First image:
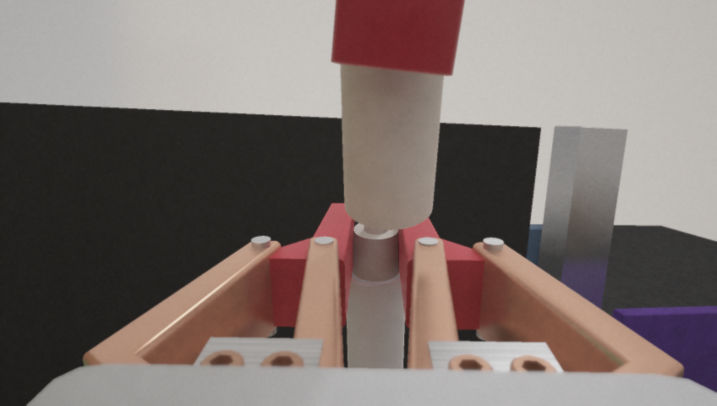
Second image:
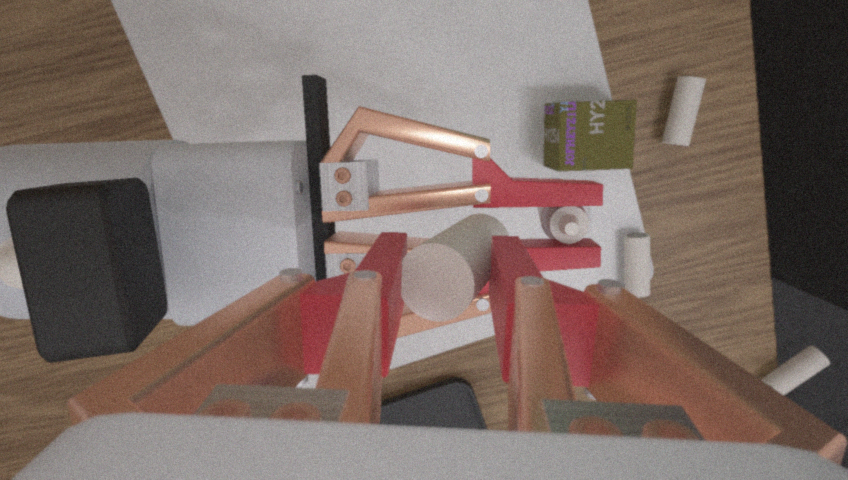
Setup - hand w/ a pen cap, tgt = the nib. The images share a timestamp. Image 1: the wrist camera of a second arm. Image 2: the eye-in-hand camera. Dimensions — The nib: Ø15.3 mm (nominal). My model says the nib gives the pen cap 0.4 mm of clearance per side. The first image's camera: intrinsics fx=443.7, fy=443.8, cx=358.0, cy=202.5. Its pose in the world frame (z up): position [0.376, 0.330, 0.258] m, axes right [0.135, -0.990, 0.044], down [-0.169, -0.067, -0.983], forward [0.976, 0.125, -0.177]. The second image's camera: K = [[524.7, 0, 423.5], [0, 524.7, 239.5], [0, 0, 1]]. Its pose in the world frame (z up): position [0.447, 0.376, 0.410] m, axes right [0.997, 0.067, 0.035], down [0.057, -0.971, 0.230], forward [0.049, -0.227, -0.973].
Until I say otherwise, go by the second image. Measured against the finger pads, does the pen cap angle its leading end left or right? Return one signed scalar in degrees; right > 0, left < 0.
+16
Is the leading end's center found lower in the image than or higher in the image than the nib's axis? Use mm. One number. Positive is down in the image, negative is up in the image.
+3.7
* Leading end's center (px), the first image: [388, 205]
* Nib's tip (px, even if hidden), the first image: [376, 201]
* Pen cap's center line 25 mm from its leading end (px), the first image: [391, 98]
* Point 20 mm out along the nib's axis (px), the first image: [376, 135]
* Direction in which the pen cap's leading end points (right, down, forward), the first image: [0.01, 0.86, 0.51]
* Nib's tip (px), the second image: [571, 229]
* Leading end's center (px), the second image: [480, 242]
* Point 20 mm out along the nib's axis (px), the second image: [577, 240]
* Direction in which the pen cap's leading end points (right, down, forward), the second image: [0.32, -0.19, 0.93]
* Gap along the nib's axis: 11.1 mm
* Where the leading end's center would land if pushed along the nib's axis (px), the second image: [483, 236]
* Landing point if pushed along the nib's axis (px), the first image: [387, 249]
